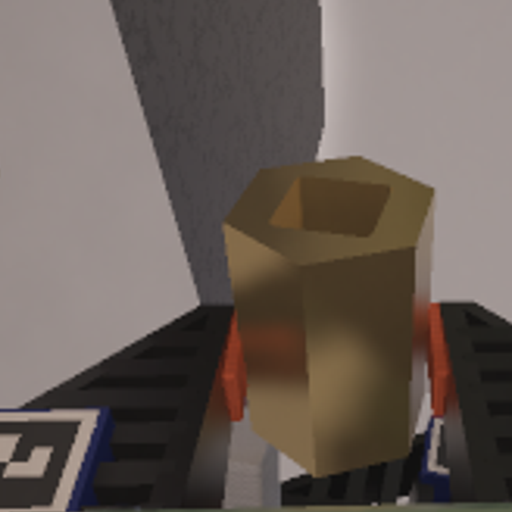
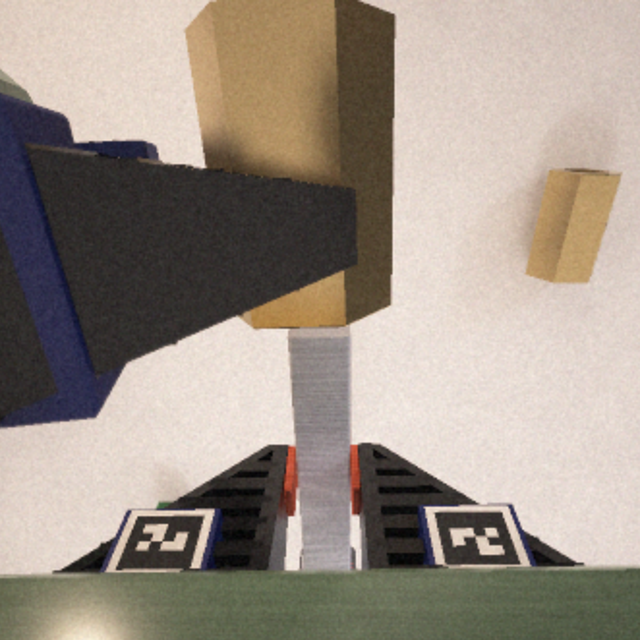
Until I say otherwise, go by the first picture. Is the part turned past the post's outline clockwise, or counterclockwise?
clockwise
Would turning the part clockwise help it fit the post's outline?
No.
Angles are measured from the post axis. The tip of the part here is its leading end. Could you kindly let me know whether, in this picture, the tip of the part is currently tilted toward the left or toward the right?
The tip is tilted toward the right.
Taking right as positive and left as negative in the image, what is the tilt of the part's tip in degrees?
3.2°
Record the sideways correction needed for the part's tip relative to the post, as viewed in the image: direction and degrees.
Left, 3.2°
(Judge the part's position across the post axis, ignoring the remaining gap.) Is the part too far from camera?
No
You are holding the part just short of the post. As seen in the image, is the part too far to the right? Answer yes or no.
Yes
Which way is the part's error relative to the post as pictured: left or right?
Right
